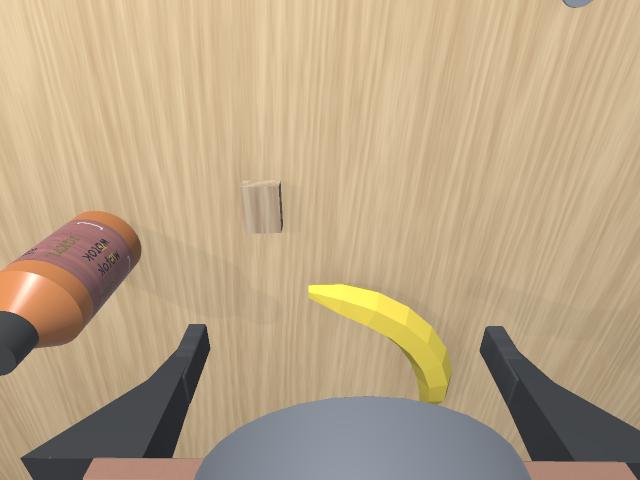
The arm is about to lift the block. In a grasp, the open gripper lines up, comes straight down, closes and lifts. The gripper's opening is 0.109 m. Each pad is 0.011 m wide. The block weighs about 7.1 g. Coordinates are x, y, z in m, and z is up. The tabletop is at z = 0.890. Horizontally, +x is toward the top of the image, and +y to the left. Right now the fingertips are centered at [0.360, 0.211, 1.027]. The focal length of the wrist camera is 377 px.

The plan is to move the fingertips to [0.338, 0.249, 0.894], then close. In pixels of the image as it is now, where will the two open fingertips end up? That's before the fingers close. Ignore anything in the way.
[210, 233] and [357, 234]

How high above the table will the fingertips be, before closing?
0.004 m

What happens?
It slips out as the fingers close.

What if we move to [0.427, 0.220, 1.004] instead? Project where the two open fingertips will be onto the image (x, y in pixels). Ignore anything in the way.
[175, 154] and [470, 156]

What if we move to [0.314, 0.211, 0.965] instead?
[246, 322] and [428, 323]
